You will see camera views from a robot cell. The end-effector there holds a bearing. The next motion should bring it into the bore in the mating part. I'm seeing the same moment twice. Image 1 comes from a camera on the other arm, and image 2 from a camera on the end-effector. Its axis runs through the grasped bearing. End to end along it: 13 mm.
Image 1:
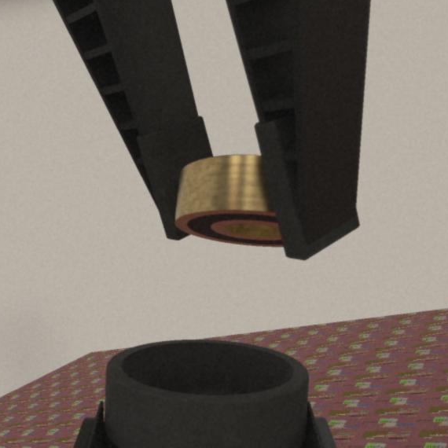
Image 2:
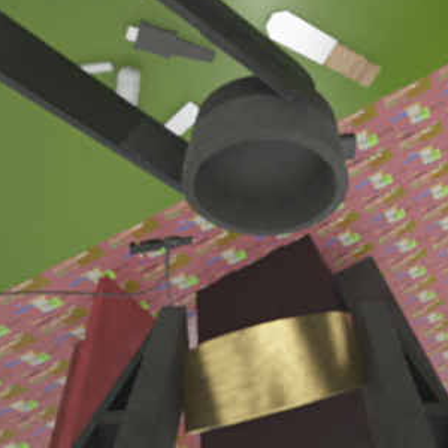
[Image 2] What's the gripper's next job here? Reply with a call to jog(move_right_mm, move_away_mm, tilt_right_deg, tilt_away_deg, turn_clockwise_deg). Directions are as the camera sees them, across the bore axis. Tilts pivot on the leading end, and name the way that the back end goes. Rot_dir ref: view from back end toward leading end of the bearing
jog(-0.7, -13.7, -11, -12, 0)
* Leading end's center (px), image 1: (254, 230)
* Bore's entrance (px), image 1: (207, 364)
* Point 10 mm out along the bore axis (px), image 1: (209, 323)
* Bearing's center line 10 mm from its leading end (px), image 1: (257, 192)
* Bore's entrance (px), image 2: (265, 190)
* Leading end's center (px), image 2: (268, 337)
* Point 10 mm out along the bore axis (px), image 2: (265, 222)
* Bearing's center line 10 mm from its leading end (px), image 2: (277, 391)
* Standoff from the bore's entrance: 31.6 mm
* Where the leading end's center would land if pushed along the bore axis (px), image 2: (268, 218)
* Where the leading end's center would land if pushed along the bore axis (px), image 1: (249, 356)
